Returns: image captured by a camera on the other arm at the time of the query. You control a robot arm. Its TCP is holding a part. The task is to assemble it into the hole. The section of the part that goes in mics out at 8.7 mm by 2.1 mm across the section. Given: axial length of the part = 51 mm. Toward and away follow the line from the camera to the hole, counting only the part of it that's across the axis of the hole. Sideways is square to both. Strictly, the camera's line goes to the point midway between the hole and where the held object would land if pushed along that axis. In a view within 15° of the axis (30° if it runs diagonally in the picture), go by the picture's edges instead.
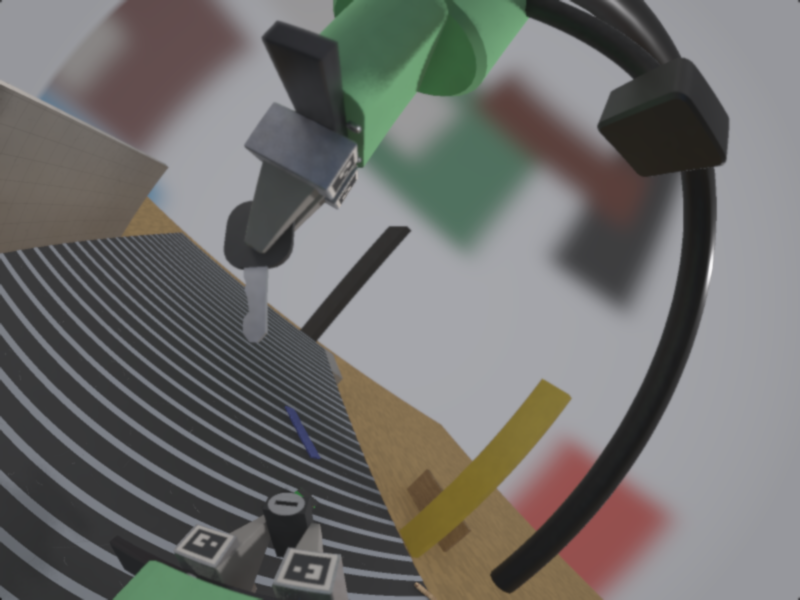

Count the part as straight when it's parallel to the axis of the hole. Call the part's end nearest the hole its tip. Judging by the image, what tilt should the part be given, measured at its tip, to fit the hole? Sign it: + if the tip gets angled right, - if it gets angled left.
3°

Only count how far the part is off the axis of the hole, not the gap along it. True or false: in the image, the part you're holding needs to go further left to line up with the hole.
False

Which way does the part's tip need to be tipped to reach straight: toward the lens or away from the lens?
Away from the lens, by 14°.

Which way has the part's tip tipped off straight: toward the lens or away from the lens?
Toward the lens, by 14°.

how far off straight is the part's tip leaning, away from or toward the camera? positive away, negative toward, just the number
-14°
